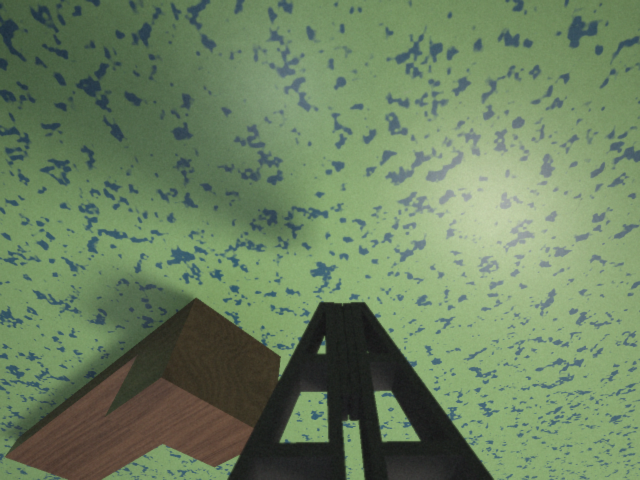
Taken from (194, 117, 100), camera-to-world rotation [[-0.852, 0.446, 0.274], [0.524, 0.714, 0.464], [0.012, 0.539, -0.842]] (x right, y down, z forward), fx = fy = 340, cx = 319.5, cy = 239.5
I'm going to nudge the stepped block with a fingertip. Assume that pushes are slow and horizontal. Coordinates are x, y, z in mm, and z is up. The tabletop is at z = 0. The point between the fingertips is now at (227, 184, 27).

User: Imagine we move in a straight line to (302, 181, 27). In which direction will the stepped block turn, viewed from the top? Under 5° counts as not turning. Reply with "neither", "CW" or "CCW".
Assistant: CCW

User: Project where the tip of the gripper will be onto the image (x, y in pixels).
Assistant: (154, 391)

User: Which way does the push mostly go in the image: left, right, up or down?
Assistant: left

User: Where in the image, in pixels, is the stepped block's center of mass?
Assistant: (152, 405)

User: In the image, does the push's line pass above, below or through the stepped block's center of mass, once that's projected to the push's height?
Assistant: Above it

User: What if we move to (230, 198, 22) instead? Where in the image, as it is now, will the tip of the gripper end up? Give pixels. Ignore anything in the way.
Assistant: (352, 336)
